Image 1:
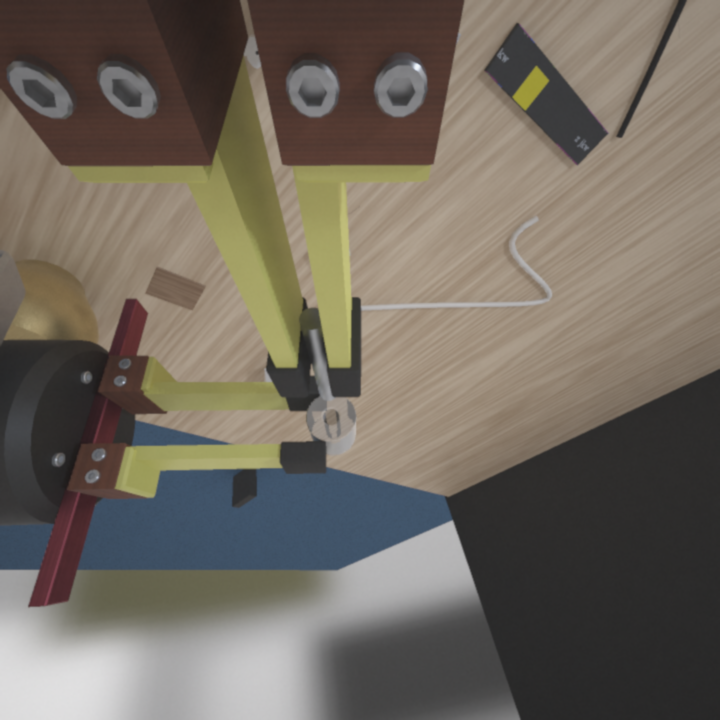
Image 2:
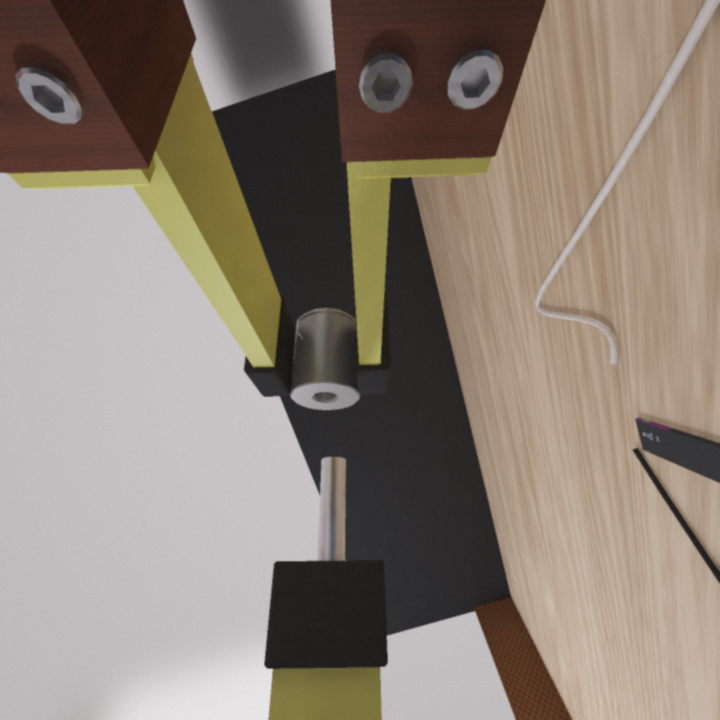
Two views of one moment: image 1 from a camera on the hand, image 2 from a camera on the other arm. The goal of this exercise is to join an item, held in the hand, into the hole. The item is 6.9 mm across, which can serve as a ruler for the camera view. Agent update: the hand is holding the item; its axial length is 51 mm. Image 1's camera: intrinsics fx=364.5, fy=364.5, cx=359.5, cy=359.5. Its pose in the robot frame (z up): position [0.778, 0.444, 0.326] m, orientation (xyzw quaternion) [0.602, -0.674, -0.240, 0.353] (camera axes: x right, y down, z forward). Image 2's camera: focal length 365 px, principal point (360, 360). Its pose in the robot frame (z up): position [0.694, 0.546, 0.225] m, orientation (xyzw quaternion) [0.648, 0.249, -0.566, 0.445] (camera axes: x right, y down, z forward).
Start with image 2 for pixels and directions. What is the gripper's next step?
Move the item 3.1 mm left. Then slide it straight in.
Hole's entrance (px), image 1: (331, 416)
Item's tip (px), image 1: (328, 392)
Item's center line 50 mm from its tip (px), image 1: (312, 321)
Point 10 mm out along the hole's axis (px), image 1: (329, 408)
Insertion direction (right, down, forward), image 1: [-0.02, 0.46, 0.89]
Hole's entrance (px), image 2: (325, 397)
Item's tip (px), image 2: (333, 460)
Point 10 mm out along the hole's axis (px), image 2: (324, 428)
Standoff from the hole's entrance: 19.5 mm
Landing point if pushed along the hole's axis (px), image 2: (335, 397)
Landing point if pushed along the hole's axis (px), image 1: (331, 409)
